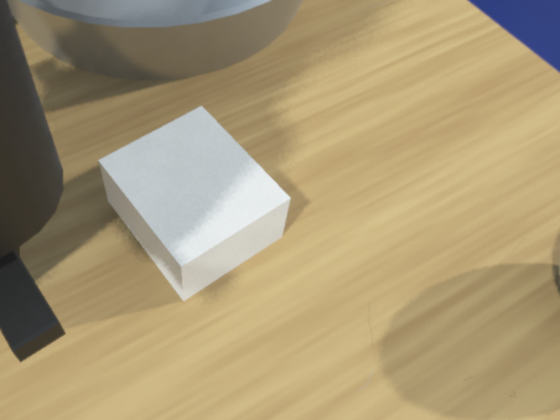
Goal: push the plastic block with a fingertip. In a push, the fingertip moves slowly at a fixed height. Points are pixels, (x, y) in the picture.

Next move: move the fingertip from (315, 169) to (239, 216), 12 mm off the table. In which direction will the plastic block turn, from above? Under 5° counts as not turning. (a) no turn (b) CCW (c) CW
c
